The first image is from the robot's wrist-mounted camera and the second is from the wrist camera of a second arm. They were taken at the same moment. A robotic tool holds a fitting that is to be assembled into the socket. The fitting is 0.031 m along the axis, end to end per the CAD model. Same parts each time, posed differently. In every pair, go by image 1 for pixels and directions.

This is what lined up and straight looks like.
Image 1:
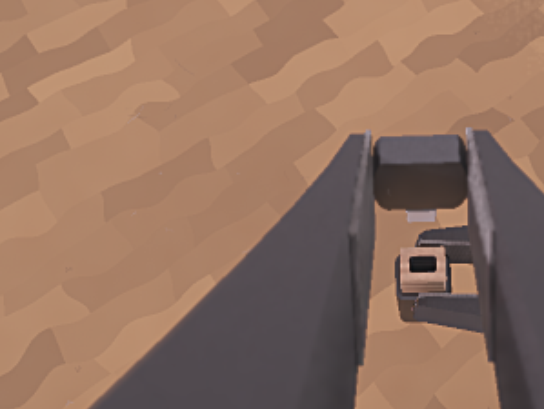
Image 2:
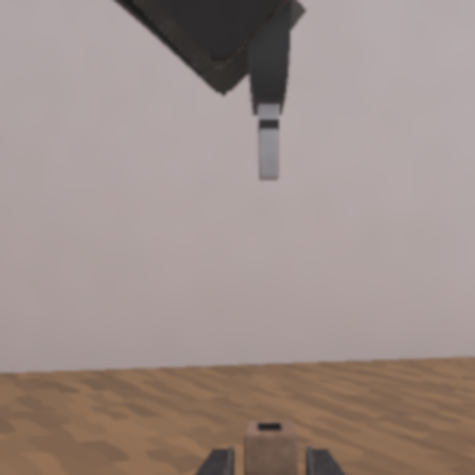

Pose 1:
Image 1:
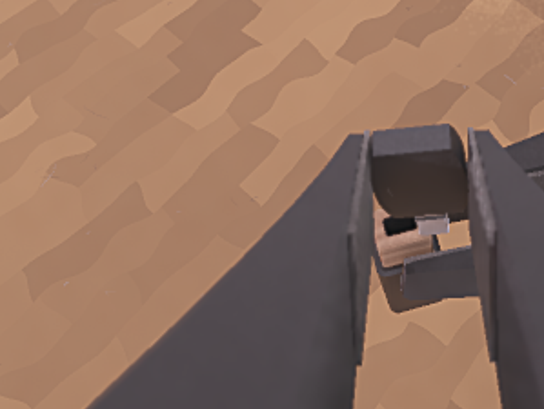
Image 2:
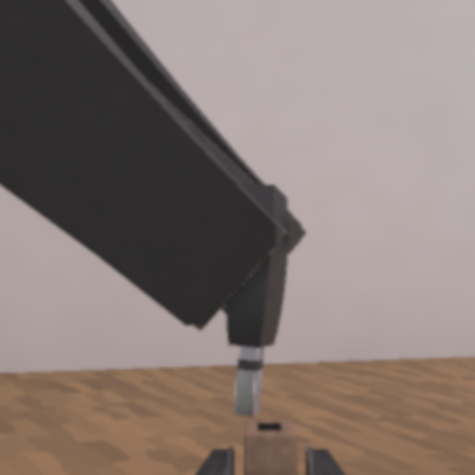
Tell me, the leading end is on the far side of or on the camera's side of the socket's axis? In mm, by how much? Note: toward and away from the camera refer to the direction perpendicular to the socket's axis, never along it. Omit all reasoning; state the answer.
3 mm to the camera's side
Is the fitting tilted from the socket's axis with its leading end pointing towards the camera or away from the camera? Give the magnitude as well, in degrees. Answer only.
5° towards
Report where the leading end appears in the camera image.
(434, 227)
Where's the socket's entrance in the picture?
(400, 223)

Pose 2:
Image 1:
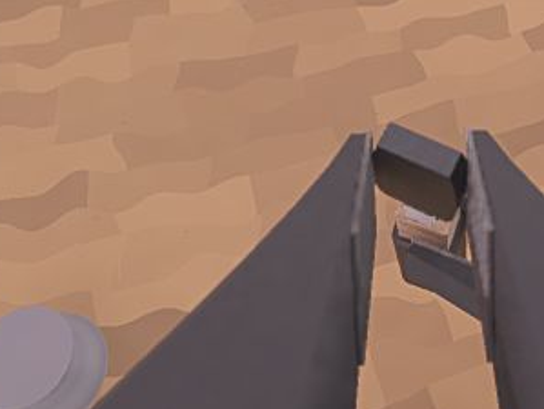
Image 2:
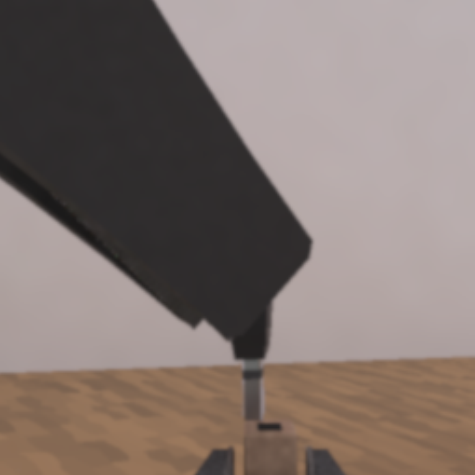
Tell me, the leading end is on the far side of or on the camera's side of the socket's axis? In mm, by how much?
2 mm to the camera's side
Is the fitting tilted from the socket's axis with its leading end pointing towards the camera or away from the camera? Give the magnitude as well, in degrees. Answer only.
2° away
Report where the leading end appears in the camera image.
(421, 214)
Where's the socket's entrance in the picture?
(427, 206)

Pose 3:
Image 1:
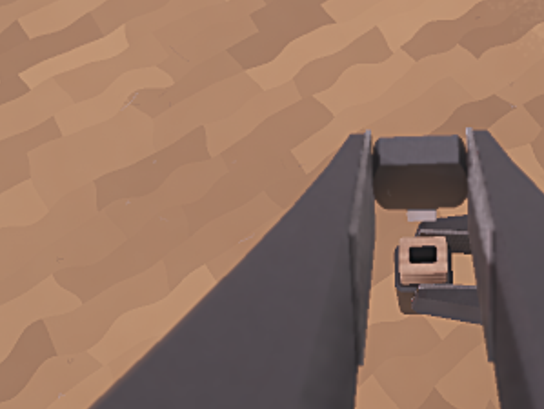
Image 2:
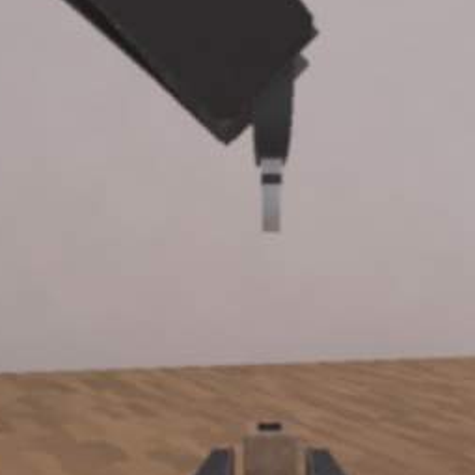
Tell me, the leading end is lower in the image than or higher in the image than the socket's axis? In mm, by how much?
0 mm
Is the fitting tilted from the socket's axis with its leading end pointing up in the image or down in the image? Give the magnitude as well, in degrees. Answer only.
0°
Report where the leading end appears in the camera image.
(421, 213)
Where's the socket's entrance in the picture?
(423, 254)

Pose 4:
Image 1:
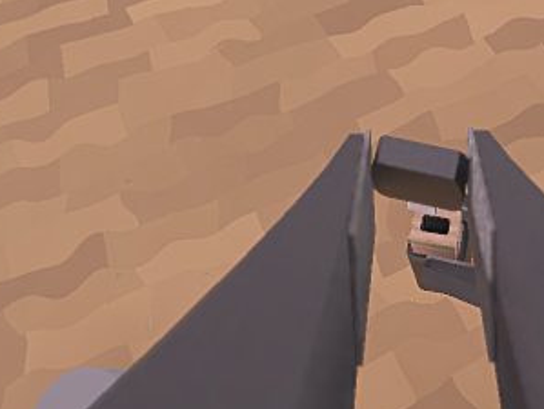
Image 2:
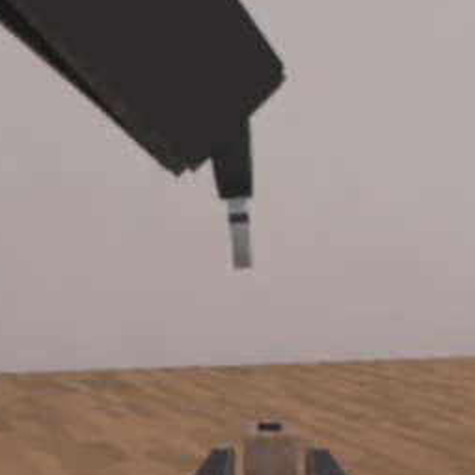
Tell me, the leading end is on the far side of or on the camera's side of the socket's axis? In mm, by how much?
3 mm to the camera's side
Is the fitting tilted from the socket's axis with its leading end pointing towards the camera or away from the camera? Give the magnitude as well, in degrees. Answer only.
6° away
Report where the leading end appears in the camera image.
(423, 204)
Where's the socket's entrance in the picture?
(435, 224)

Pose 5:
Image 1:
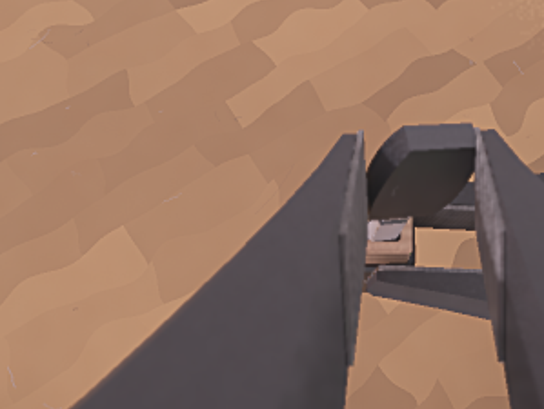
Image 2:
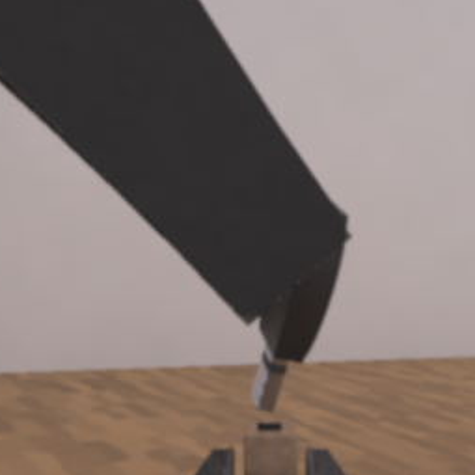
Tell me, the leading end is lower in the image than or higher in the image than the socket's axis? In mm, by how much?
1 mm lower
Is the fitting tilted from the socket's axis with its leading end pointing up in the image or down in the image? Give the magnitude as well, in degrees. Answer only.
15° down
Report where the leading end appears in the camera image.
(381, 233)
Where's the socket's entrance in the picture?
(384, 231)
